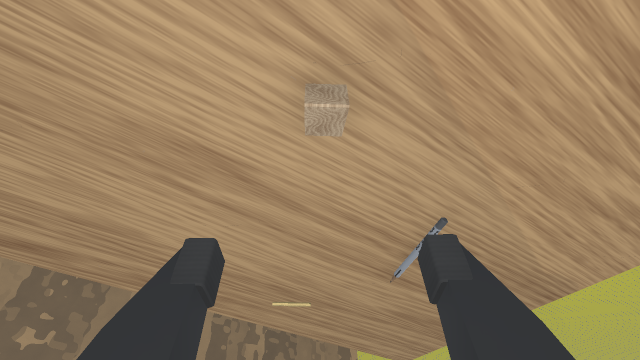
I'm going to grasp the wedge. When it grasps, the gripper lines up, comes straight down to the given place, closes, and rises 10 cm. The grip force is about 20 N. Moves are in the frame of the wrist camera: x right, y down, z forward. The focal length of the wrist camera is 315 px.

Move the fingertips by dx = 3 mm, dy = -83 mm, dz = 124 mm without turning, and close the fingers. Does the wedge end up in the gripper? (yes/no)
yes

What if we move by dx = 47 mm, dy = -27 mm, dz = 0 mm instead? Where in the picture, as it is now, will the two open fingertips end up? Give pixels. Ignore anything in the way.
[366, 166] and [564, 163]

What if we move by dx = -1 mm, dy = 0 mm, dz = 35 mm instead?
[244, 232] and [392, 229]

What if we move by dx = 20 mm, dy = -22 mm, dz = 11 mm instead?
[286, 181] and [465, 178]

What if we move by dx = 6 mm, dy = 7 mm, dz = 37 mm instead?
[262, 246] and [407, 244]
